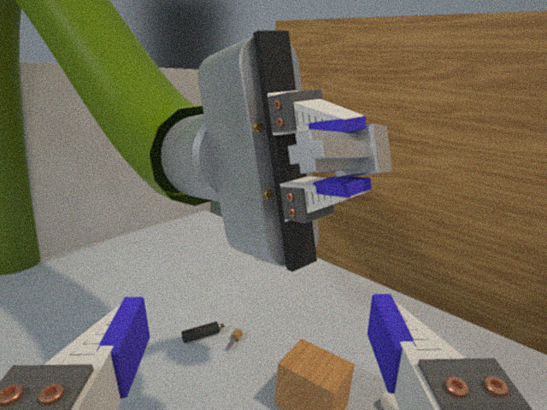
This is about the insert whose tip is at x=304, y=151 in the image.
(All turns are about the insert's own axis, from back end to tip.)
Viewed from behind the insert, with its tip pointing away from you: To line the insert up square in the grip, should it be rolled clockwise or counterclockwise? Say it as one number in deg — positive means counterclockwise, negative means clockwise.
6.7
